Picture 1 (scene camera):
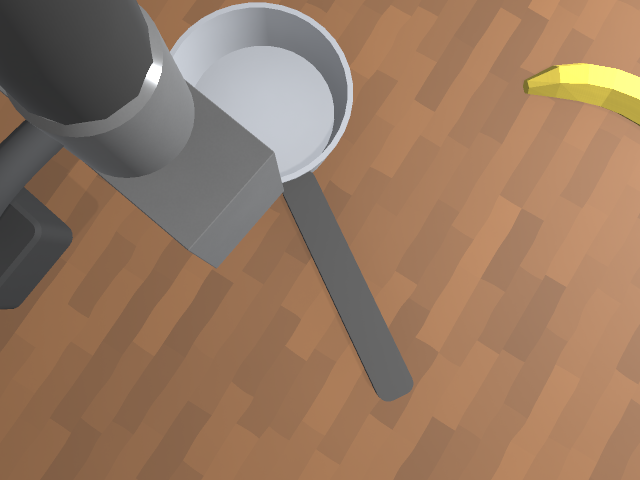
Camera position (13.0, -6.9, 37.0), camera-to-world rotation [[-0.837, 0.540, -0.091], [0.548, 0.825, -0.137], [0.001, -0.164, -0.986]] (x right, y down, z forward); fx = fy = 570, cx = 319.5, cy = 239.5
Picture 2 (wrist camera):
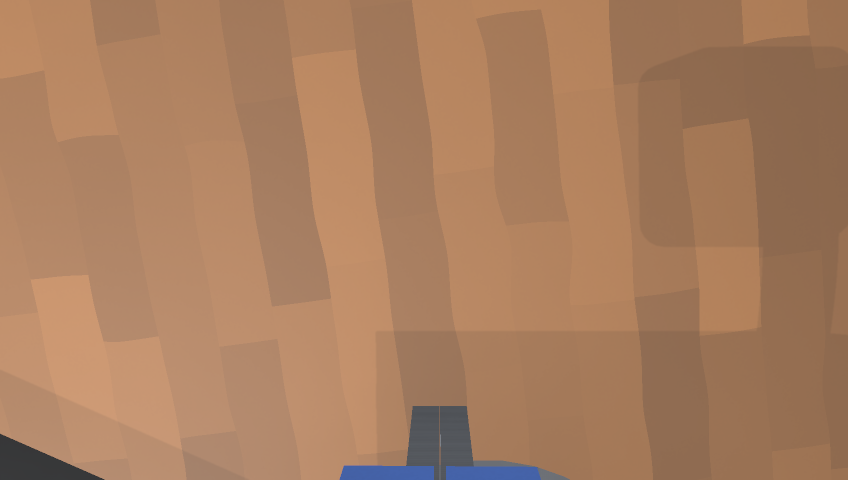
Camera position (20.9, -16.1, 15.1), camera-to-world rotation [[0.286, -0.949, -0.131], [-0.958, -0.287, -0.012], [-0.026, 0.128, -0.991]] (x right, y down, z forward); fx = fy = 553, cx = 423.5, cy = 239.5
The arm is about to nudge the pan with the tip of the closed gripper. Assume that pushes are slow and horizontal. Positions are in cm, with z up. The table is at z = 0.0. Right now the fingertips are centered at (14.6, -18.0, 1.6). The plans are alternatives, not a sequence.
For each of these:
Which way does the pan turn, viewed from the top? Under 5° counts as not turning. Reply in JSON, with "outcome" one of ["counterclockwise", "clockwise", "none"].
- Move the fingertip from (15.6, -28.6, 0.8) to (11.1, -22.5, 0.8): {"outcome": "none"}
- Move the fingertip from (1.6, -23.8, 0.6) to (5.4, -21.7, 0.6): {"outcome": "none"}
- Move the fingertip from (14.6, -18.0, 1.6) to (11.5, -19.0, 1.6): {"outcome": "none"}
